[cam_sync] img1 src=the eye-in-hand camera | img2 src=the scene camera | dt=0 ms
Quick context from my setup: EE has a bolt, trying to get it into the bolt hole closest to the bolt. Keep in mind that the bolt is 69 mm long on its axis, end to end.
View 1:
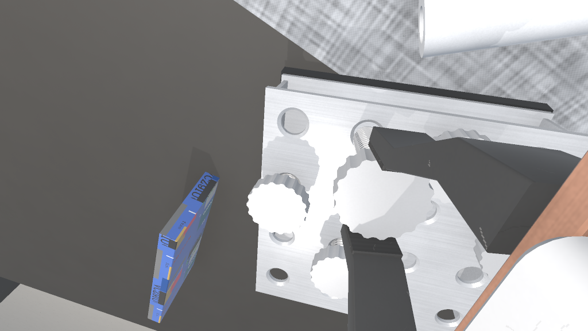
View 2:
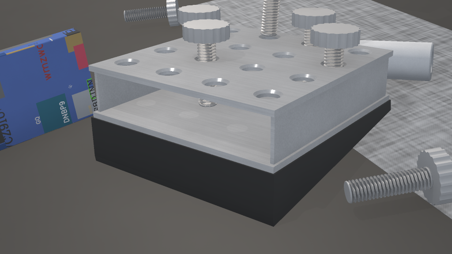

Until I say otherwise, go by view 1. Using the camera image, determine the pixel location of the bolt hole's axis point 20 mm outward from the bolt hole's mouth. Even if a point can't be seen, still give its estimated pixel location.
(367, 149)
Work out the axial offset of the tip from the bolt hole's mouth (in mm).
2
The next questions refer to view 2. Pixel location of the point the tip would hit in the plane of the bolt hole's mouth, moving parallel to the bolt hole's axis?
(268, 36)
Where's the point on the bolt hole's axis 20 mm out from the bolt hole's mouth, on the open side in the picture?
(269, 15)
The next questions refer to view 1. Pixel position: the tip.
(366, 138)
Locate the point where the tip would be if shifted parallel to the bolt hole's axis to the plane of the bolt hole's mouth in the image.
(366, 136)
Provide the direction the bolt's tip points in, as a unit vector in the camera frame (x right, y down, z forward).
[0.12, -0.44, 0.89]
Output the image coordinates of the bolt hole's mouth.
(367, 136)
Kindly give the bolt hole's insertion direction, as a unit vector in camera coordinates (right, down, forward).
[0.21, -0.46, 0.87]
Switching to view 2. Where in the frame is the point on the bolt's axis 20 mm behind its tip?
(270, 12)
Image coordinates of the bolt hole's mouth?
(269, 36)
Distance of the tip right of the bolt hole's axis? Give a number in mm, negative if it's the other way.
-1
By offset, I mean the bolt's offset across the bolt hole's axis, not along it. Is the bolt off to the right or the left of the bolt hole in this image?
The left
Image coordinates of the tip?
(268, 34)
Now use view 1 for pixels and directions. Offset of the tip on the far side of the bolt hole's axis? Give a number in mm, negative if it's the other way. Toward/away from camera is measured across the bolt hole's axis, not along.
1
